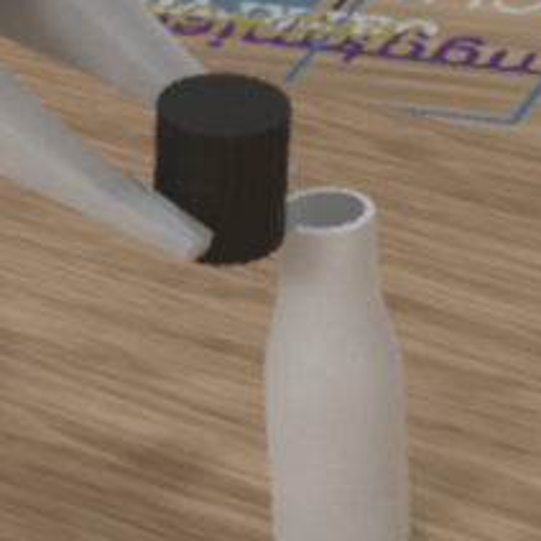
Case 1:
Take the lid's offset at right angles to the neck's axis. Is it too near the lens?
Yes
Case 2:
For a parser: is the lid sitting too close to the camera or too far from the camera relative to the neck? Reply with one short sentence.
It is too close to the camera.
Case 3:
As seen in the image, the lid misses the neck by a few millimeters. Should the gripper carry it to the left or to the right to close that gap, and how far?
To the right, 19 mm
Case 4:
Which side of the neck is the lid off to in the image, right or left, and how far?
Left, 19 mm
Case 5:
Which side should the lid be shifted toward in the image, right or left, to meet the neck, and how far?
Right, 19 mm
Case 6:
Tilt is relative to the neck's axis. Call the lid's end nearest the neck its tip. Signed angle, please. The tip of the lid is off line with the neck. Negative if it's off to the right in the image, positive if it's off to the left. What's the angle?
5°
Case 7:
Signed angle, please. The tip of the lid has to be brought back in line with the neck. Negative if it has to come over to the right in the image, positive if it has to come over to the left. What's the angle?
-5°
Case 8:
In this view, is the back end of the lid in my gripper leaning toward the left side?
No
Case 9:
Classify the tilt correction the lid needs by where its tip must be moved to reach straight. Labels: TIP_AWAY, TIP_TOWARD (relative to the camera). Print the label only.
TIP_TOWARD
